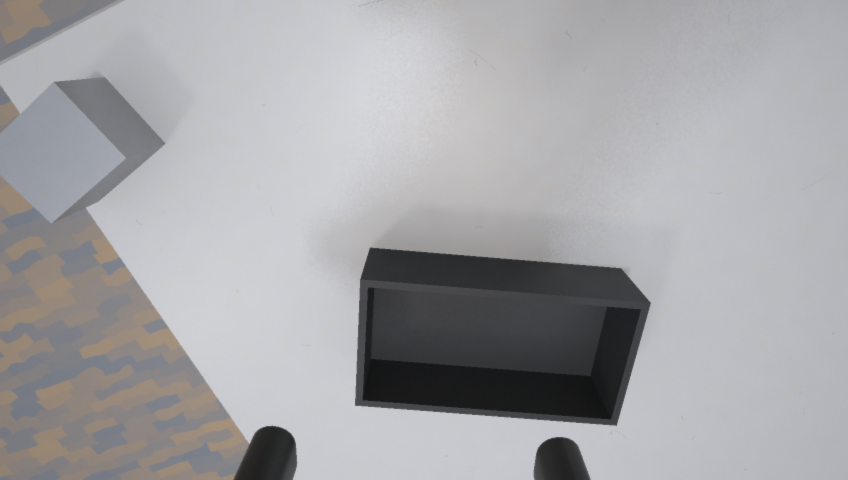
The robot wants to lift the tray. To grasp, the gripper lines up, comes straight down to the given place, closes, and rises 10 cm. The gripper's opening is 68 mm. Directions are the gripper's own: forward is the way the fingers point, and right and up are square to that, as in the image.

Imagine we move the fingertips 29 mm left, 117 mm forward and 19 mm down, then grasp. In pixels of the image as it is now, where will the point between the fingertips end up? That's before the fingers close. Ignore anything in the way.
[364, 309]

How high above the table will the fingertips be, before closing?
36 mm

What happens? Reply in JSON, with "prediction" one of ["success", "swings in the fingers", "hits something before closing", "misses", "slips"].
{"prediction": "success"}

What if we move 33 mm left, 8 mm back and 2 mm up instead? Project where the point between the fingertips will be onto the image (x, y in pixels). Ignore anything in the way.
[291, 468]

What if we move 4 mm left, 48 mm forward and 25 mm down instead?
[406, 411]
